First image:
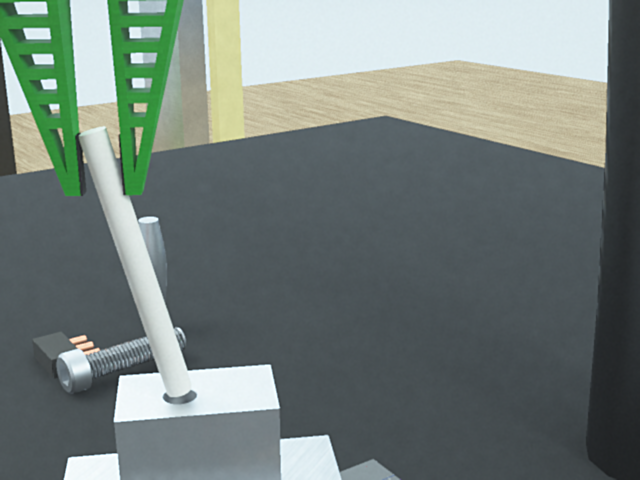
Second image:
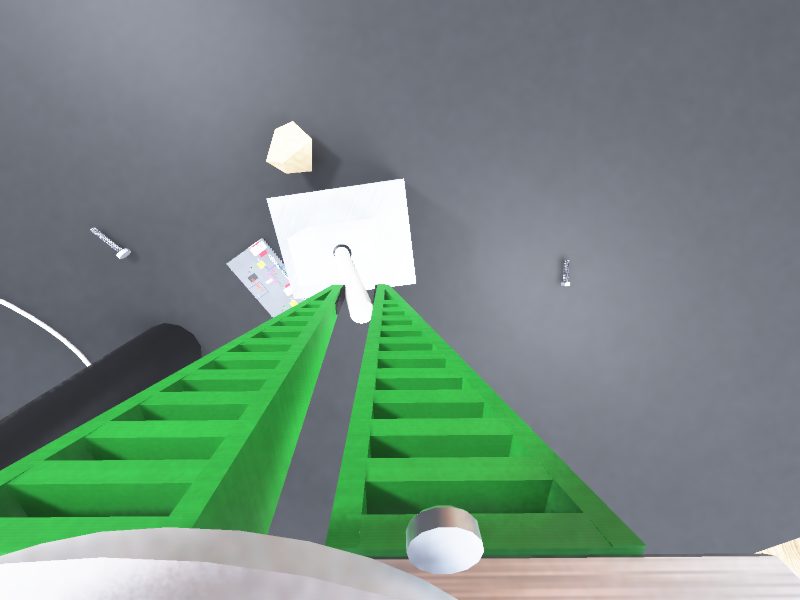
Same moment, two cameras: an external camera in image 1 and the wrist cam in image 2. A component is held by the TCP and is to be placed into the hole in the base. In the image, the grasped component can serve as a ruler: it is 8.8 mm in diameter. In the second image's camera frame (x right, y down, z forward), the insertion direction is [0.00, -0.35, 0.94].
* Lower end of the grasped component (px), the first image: (179, 390)
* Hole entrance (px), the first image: (180, 395)
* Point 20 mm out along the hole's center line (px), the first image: (176, 341)
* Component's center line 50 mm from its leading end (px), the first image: (134, 255)
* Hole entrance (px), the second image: (342, 253)
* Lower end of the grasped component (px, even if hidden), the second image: (341, 253)
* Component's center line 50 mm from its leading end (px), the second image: (350, 277)
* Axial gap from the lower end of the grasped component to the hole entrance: 1.9 mm
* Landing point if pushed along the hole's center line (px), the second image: (342, 252)
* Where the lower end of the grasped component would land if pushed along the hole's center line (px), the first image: (180, 396)

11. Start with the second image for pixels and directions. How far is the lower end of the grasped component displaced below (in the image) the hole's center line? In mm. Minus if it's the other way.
-0.2
